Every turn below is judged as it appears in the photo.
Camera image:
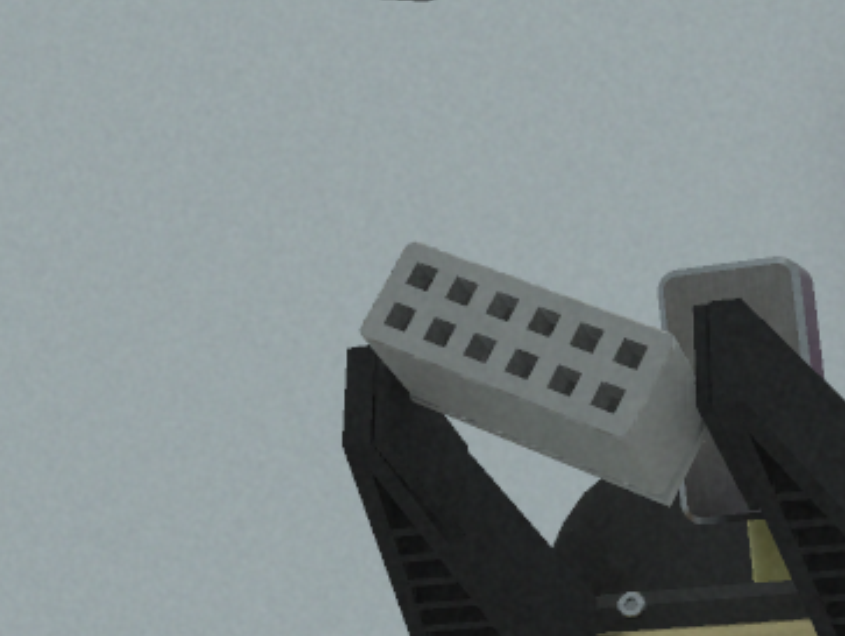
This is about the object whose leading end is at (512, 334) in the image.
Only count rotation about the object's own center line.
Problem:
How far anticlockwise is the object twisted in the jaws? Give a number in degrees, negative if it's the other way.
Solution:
-28
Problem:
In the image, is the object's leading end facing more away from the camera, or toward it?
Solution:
toward
